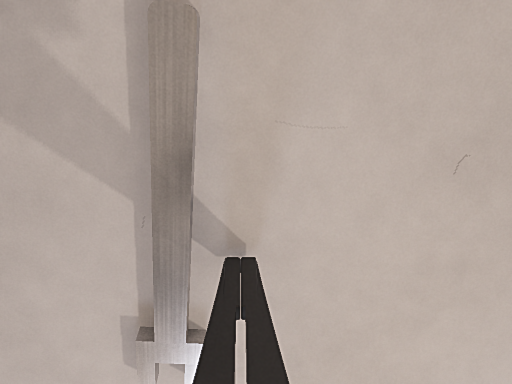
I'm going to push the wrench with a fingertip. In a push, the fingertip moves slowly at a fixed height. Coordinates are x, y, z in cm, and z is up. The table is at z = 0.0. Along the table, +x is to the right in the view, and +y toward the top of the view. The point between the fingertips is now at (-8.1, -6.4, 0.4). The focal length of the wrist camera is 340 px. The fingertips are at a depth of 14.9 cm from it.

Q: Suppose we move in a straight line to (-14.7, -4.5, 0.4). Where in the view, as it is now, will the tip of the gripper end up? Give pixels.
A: (76, 229)

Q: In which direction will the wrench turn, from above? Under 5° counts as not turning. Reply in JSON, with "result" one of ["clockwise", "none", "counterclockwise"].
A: {"result": "counterclockwise"}

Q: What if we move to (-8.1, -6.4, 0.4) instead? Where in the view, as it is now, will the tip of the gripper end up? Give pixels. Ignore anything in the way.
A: (240, 262)

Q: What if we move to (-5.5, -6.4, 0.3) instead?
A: (297, 260)

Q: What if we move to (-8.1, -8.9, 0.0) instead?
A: (241, 299)

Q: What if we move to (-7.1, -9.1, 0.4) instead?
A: (262, 308)
